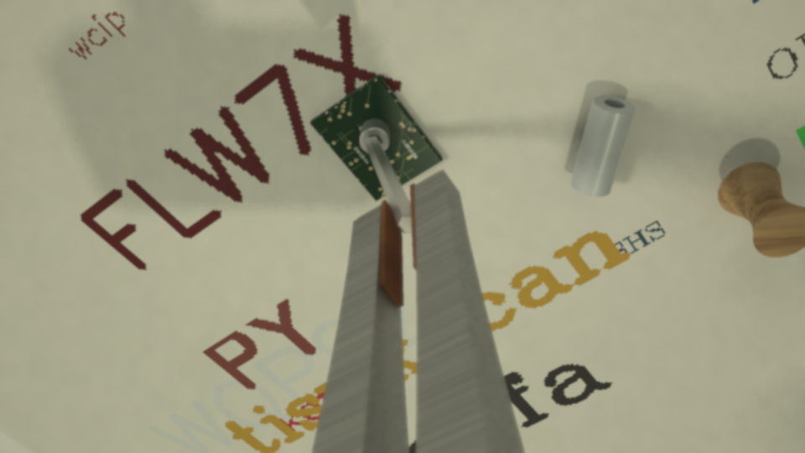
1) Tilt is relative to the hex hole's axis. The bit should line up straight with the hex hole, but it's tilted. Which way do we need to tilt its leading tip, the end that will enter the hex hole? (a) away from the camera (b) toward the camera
b
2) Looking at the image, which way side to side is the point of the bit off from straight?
Left
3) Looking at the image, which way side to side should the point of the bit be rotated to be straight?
Right
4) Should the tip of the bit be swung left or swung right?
It should be swung right.
